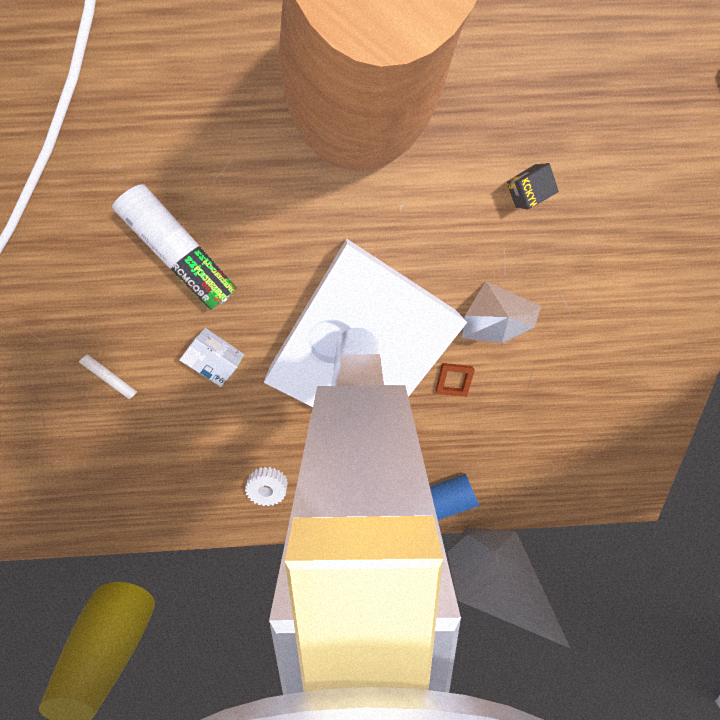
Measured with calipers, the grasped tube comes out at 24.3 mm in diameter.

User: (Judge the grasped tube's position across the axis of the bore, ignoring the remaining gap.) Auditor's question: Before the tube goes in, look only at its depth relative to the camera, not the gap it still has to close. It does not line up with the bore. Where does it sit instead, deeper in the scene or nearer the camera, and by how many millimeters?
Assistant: Nearer the camera, 1.3 mm
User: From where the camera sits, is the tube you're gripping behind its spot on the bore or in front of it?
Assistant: In front
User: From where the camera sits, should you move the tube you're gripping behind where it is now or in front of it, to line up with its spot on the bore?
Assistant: Behind
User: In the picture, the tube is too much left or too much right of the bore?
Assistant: Too much right
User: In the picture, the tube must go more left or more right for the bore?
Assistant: More left
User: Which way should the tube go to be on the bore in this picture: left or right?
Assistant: left
